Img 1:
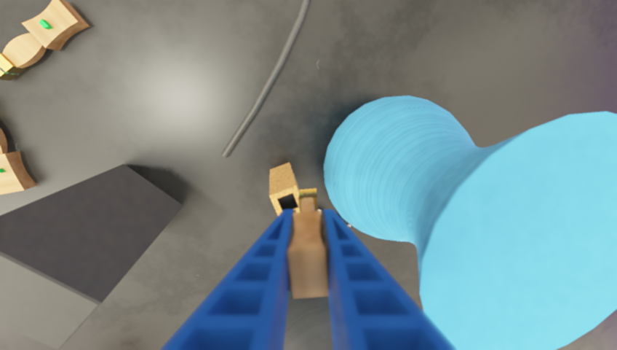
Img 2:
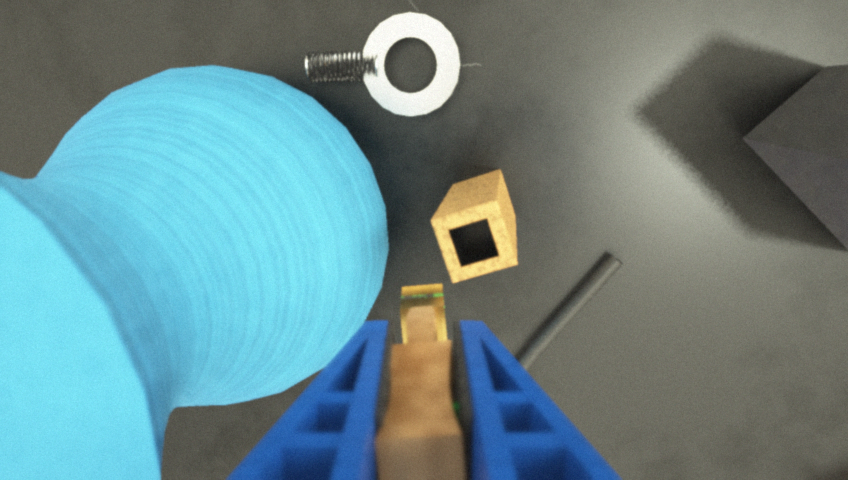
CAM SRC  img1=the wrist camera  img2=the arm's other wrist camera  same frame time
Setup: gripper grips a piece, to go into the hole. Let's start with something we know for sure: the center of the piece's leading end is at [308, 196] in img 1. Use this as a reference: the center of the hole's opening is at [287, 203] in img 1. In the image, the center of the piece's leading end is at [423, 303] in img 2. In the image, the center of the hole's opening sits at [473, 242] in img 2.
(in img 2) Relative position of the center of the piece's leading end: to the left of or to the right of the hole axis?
left

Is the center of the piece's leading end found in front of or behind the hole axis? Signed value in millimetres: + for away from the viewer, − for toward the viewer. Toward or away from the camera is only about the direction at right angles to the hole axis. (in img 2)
10.2

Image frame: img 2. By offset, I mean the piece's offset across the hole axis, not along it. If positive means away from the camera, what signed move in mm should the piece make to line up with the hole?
-10.2 mm

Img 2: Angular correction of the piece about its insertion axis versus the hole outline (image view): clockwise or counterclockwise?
counterclockwise

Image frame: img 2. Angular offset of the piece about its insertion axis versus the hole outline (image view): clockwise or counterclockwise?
clockwise

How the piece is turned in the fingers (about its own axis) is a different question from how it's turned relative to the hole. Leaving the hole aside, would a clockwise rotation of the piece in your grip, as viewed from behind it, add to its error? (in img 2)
No

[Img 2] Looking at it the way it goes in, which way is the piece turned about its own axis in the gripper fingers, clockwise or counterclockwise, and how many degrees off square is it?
5° counterclockwise
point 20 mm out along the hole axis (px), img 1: [291, 222]
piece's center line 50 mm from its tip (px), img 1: [308, 271]
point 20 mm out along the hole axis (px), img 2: [466, 272]
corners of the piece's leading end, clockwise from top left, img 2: [402, 286], [442, 282], [445, 319], [406, 323]
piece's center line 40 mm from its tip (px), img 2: [423, 429]
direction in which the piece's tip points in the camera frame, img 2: [0.00, -0.26, 0.96]
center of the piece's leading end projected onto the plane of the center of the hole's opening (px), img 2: [433, 279]
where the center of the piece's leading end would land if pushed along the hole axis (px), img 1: [304, 186]
